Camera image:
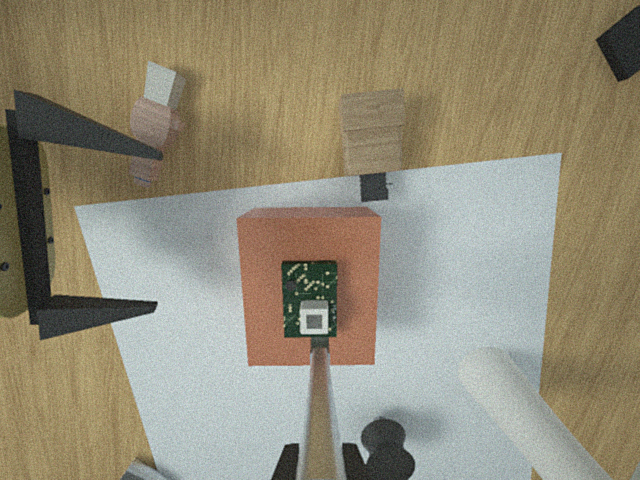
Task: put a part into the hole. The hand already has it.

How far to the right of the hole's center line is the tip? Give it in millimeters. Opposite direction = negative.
+3.6
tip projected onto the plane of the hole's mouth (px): (319, 318)
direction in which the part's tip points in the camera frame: [-0.01, -0.24, 0.97]
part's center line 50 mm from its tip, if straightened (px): (320, 420)

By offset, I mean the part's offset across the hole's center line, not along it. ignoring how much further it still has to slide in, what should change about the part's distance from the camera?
make it farther

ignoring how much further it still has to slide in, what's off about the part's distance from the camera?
it's too close
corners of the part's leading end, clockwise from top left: (311, 337), (328, 337), (328, 352), (311, 352)

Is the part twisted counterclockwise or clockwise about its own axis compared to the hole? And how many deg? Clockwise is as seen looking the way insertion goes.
0.0°

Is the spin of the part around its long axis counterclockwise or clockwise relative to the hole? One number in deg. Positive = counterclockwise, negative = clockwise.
0.0
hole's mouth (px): (314, 321)
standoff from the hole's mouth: 29.8 mm
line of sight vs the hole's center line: 30.1°
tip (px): (319, 345)

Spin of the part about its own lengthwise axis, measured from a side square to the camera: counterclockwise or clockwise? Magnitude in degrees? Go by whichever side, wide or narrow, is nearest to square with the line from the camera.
0.0°
